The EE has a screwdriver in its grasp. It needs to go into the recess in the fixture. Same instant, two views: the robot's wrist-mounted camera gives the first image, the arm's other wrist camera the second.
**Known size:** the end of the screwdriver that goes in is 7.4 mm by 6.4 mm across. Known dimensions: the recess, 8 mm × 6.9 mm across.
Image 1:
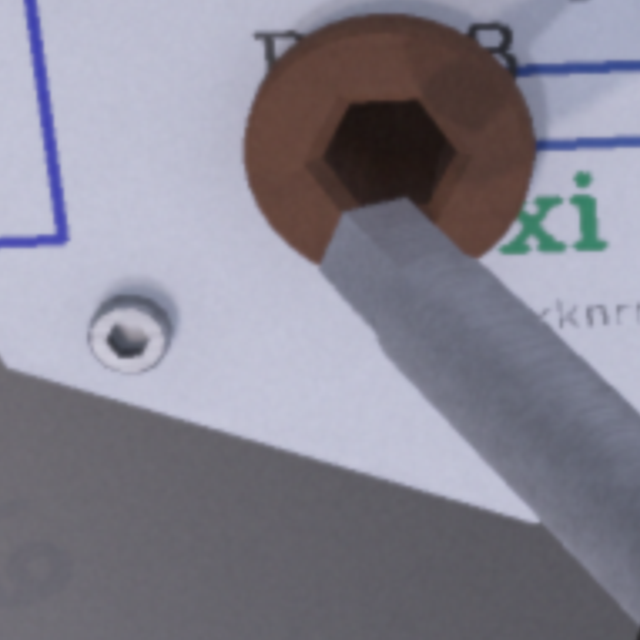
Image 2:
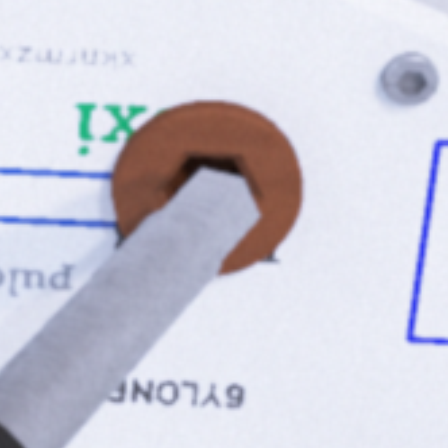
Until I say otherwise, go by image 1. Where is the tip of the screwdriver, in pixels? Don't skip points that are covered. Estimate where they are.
(377, 252)
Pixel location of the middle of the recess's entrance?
(387, 159)
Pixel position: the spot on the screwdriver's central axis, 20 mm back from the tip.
(505, 380)
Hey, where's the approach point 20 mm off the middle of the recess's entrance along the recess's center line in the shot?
(347, 304)
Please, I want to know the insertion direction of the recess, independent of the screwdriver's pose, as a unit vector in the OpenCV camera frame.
[-0.11, -0.38, 0.92]
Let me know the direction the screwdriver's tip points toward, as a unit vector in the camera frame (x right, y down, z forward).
[-0.54, -0.31, 0.79]
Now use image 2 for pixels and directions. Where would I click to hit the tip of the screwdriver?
(220, 204)
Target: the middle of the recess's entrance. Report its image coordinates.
(208, 195)
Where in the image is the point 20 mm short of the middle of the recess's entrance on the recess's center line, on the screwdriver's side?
(233, 299)
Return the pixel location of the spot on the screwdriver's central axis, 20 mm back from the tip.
(134, 297)
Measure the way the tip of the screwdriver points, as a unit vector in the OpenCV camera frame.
[0.54, -0.35, 0.77]
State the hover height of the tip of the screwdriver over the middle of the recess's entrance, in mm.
7.4
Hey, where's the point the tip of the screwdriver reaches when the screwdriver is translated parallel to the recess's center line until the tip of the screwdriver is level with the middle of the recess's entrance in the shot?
(211, 168)
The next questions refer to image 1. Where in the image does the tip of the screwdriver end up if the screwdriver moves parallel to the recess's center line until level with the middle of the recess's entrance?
(391, 200)
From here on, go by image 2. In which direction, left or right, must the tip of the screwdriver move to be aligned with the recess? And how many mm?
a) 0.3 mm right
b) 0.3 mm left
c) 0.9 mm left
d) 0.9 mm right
c
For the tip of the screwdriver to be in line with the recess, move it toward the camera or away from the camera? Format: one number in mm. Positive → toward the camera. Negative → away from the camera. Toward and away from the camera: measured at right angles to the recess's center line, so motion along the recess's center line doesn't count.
-2.6
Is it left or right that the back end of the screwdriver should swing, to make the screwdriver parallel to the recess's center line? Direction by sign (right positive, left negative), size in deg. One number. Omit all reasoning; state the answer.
25
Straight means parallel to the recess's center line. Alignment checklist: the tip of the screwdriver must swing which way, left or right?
left
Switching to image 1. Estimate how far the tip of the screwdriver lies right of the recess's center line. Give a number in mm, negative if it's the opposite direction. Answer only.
0.8
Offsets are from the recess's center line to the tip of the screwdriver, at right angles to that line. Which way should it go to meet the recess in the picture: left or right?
Left
